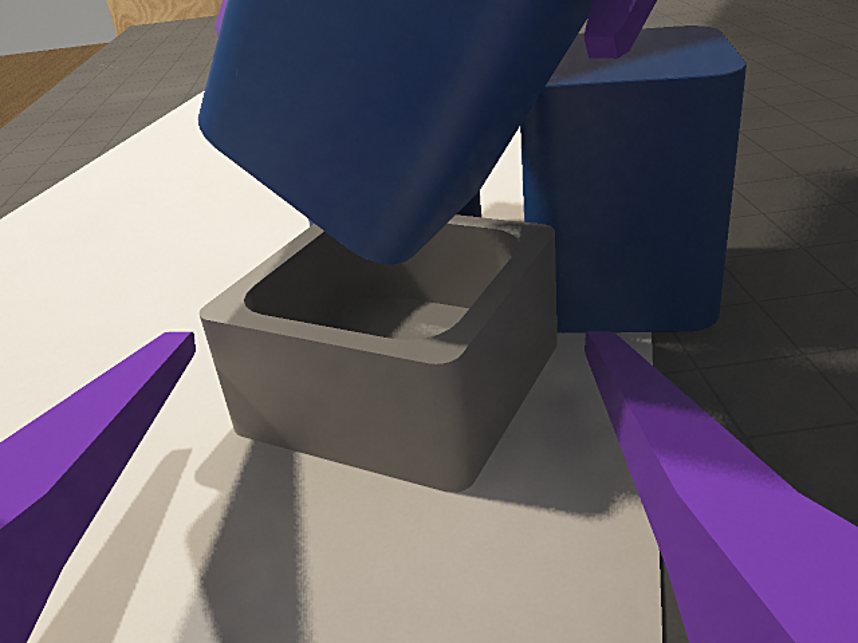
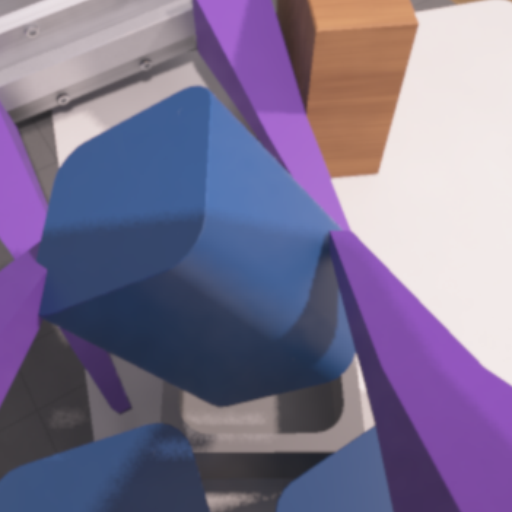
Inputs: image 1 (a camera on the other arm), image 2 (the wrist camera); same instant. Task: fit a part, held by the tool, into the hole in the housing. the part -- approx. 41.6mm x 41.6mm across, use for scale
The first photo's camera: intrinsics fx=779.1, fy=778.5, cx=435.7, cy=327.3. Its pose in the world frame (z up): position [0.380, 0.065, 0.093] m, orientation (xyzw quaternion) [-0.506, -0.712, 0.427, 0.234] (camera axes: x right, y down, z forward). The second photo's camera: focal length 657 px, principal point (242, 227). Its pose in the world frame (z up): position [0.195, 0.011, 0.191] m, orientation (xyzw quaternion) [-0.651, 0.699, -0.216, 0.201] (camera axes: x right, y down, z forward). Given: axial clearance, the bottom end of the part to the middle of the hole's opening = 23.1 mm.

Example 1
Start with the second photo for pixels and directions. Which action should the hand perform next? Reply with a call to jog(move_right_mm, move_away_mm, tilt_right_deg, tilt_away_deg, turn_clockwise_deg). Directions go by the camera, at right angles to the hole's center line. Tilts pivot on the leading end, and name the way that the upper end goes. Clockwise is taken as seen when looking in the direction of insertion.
jog(-2.5, -1.0, 34, 2, 0)
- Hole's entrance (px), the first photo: (385, 268)
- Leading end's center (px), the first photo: (352, 150)
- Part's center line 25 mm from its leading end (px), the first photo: (408, 25)
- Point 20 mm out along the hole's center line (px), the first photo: (370, 167)
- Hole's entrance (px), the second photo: (260, 354)
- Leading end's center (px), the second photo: (273, 312)
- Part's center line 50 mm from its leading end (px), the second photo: (132, 206)
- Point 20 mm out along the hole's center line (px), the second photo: (262, 321)
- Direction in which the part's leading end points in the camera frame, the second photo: [0.56, 0.49, 0.67]
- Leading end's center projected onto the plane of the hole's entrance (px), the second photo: (270, 351)
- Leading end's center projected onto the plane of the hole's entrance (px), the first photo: (371, 268)
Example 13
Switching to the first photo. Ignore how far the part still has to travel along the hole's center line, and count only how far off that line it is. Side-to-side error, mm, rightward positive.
-2.6 mm
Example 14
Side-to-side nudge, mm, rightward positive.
2.6 mm
